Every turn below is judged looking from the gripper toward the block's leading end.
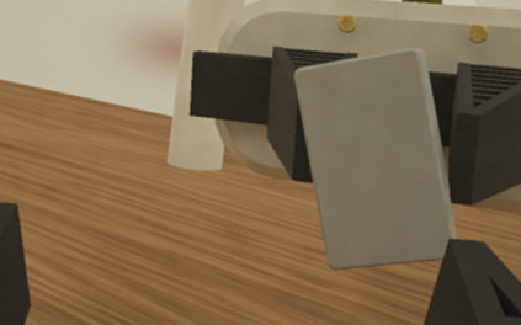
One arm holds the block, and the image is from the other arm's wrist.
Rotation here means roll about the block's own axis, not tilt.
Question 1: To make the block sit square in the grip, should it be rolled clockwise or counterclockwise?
Counterclockwise
